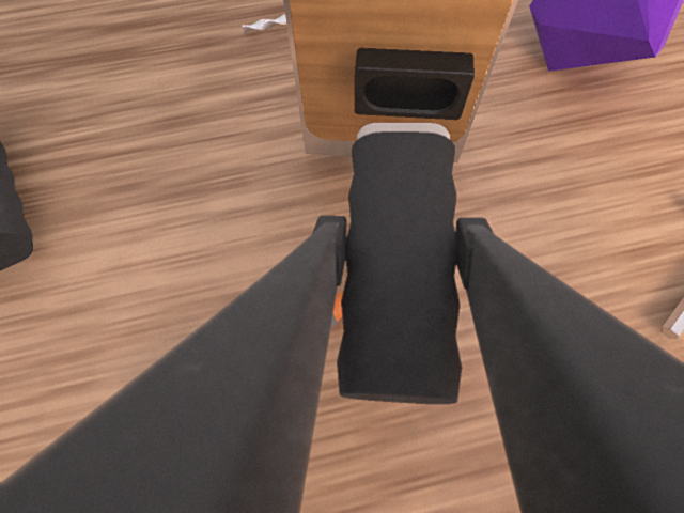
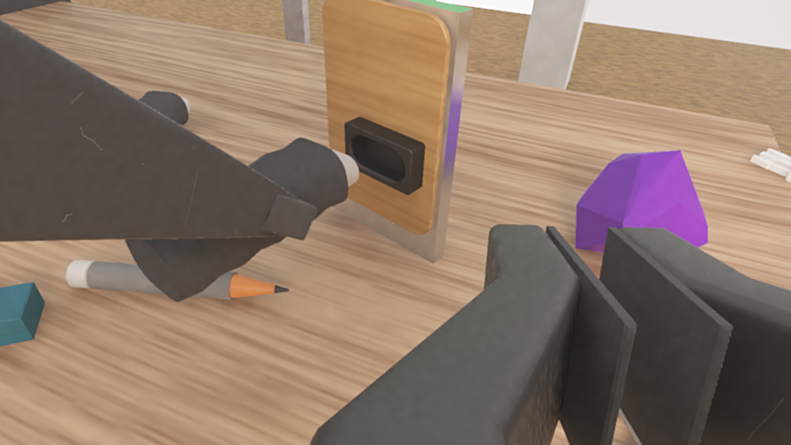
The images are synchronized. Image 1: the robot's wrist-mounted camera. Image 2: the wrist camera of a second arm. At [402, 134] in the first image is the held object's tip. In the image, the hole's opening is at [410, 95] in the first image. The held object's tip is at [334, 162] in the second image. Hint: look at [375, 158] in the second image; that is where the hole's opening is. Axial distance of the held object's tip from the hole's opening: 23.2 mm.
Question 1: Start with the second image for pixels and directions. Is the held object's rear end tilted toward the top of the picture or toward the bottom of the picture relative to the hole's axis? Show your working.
Tip at [334, 162]
50 mm back along its center line: [236, 217]
If it were straight, that would be at [234, 211]
The difference has a component of 5.6 px toward the bottom of the picture
At about 2.8 px/mm, that's 5.6 / 2.8 = 2.0 mm
Its rear end leans asin(2.0 / 50) = 2° that way, so its tip points toward the top of the picture
Answer: Down
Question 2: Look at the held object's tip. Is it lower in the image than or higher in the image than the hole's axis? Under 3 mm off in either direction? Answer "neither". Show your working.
Tip at [334, 162], hole at [375, 158]
Gap along the axis ≈ 23.2 mm
Pushed straight in, it lands at [371, 143]
Its miss has a component of 15.5 px toward the top of the picture
Scale that way ≈ 2.21 px/mm
Offset = 15.5 / 2.21 = 7.0 mm
Answer: Higher
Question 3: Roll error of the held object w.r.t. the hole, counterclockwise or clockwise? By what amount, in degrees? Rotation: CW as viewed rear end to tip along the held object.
Counterclockwise, 3°
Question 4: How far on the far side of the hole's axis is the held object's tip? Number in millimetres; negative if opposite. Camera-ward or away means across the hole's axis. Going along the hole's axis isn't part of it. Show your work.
The second image: tip at [334, 162], hole at [375, 158]
The first image: tip at [402, 134], hole at [410, 95]
Let g be the gap along the axis, d the offset away from the second image's camera, and s the offset downward in the second image
s ≈ -7.0 mm
In the second image it looks 16.3 mm out along the axis: 0.76 g + 0.65 d + 0.01 s = 16.3
In the first image it looks -2.2 mm across the axis (right is positive): -0.84 d + 0.54 s = -2.2
Solving: g = 23.1 mm, d = -1.9 mm
Answer: -1.9
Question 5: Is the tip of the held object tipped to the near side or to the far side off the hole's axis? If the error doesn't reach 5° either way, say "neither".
neither
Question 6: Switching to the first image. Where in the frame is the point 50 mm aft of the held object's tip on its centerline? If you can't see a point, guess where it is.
[399, 278]
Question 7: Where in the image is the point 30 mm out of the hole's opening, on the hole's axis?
[408, 164]
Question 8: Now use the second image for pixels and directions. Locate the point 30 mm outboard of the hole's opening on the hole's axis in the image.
[328, 184]
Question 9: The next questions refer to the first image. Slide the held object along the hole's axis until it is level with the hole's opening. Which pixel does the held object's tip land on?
[404, 81]
